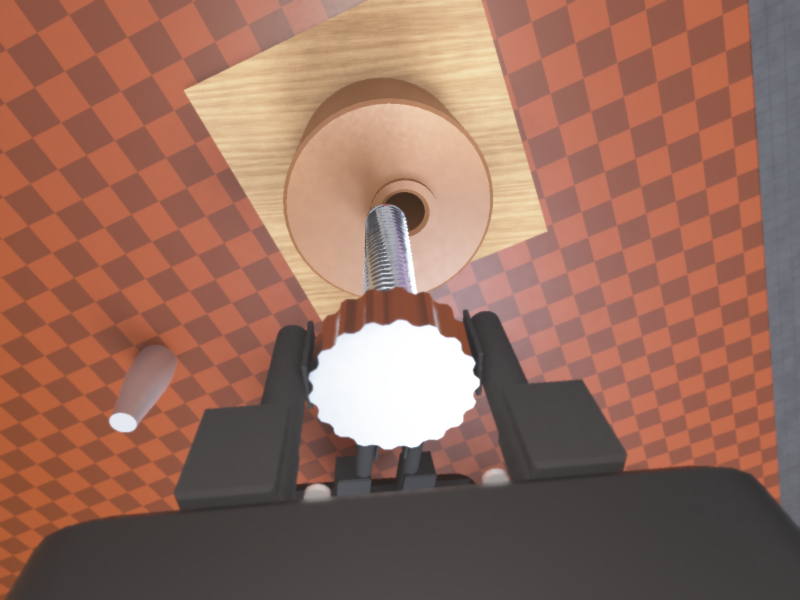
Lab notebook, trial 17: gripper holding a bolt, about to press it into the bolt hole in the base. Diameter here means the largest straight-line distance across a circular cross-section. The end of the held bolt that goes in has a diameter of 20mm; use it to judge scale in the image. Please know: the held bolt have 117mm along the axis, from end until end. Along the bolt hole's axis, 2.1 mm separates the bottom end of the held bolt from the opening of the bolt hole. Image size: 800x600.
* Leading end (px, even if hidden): (386, 222)
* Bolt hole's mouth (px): (404, 213)
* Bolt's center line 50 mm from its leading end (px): (388, 274)
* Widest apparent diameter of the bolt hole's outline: 42 px
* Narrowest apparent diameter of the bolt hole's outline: 40 px
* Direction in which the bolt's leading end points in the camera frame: [-0.04, -0.54, 0.84]
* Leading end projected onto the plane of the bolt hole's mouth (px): (386, 220)
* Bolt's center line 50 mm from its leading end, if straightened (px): (392, 269)
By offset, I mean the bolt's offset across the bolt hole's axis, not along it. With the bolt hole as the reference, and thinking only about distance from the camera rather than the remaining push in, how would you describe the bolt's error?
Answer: Further from the camera than the target
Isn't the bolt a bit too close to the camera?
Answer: No
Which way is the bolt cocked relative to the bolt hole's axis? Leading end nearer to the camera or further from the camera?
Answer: Nearer
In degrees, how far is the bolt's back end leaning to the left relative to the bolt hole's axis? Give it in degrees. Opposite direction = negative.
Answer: 2
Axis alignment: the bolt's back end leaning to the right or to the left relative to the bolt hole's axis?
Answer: Left
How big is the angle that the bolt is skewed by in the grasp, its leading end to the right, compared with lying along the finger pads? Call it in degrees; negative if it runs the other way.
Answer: 2
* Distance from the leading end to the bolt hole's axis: 9 mm
